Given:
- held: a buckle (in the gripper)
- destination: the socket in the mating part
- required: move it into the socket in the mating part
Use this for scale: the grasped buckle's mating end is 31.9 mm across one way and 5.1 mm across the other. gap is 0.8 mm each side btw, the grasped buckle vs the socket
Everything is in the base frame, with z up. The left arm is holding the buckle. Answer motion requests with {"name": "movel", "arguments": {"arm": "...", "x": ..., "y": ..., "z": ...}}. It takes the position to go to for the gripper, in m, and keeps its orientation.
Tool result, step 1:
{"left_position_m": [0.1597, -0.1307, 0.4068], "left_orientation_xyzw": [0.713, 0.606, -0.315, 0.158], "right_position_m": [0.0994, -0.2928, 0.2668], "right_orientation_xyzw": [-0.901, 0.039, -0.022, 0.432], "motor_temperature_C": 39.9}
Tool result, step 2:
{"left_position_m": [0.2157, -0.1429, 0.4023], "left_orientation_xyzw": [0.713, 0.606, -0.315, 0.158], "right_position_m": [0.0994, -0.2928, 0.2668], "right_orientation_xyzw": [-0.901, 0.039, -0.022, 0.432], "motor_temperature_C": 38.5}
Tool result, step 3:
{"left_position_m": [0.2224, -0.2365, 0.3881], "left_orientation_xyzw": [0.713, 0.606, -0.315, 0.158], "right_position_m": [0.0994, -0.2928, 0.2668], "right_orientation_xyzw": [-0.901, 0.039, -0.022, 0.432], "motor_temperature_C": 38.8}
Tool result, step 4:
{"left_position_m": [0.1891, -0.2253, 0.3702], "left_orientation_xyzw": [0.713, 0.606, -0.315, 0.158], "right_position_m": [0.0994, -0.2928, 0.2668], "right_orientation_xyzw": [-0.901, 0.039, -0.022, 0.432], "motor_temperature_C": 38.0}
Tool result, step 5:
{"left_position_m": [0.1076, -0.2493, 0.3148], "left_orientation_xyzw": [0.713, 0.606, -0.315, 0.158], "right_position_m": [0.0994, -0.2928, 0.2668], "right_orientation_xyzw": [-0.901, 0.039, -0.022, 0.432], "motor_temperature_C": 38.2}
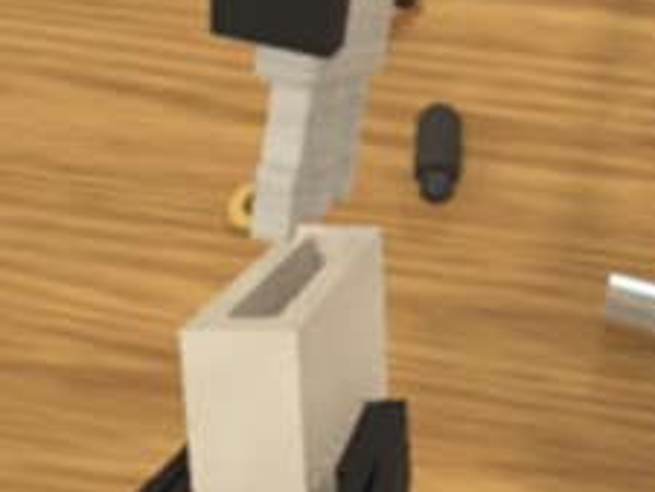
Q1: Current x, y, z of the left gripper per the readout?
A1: [0.1076, -0.2493, 0.3148]
